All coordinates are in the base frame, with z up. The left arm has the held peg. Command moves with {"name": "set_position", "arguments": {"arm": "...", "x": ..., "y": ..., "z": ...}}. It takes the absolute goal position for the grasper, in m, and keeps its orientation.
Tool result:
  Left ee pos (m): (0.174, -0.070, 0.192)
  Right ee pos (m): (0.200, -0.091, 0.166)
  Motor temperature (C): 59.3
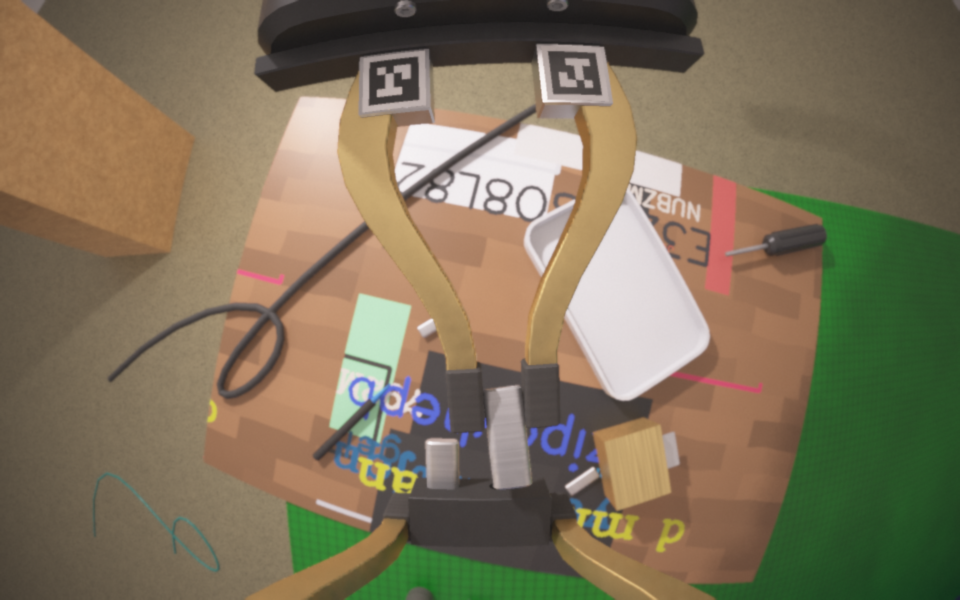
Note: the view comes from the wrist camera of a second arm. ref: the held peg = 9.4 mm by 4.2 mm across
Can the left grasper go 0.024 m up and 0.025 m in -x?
{"name": "set_position", "arguments": {"arm": "left", "x": 0.149, "y": -0.070, "z": 0.216}}

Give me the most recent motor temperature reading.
59.3 C
